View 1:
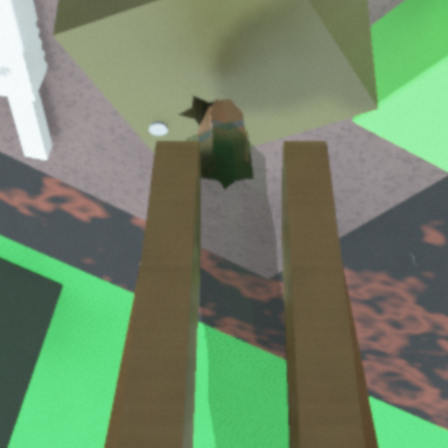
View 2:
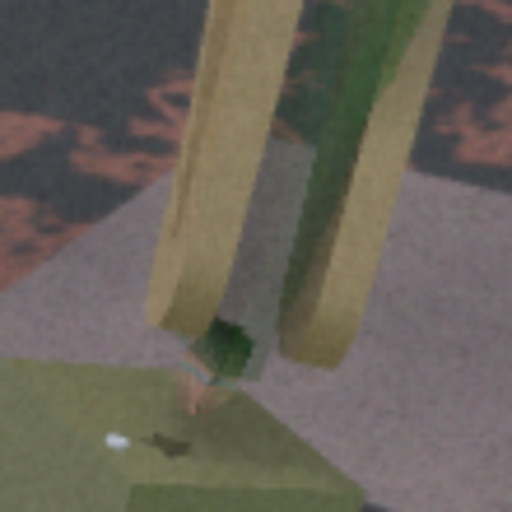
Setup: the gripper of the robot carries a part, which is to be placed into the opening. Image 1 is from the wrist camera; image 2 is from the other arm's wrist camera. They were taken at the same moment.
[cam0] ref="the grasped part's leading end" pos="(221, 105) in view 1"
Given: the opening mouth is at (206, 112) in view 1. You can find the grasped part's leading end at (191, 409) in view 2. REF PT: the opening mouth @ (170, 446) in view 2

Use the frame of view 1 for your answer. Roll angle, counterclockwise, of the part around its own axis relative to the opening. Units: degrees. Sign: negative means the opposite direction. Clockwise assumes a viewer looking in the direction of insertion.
2

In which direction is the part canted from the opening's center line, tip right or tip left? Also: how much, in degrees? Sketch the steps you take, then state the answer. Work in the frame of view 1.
Tip at (221, 105)
30 mm back along its center line: (252, 384)
If it were straight, that would be at (217, 381)
The difference has a component of 35.9 px right
At about 11.62 px/mm, that's 35.9 / 11.62 = 3.1 mm
Its rear end leans asin(3.1 / 30) = 6° that way, so its tip points left
Answer: Left, 6 deg

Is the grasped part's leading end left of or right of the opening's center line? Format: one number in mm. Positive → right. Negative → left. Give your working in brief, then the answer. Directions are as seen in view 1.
Tip at (221, 105), opening at (206, 112)
Gap along the axis ≈ 2.3 mm
Pushed straight in, it lands at (221, 87)
Its miss has a component of 14.7 px right
Scale that way ≈ 9.43 px/mm
Offset = 14.7 / 9.43 = 1.6 mm
Answer: 1.6

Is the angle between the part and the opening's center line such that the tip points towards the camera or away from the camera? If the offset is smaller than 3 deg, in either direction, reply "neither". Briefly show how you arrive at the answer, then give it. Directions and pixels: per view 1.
Tip at (221, 105)
30 mm back along its center line: (252, 384)
If it were straight, that would be at (217, 381)
The difference has a component of 4.0 px away from the camera
At about 5.71 px/mm, that's 4.0 / 5.71 = 0.7 mm
Its rear end leans asin(0.7 / 30) = 1° that way, so its tip points towards the camera
Answer: neither

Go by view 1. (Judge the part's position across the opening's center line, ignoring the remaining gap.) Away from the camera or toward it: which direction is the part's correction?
Away from the camera.
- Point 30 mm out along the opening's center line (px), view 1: (199, 379)
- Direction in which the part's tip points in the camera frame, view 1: [-0.10, -0.68, 0.73]
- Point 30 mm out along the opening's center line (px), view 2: (272, 127)
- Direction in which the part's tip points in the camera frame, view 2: [-0.38, 0.88, 0.29]
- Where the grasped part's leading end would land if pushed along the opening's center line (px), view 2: (184, 433)

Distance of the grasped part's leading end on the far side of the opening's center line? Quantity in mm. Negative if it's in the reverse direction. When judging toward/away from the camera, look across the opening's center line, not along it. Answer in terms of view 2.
4.3

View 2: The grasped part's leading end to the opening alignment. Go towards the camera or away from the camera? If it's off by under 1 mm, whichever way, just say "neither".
Towards
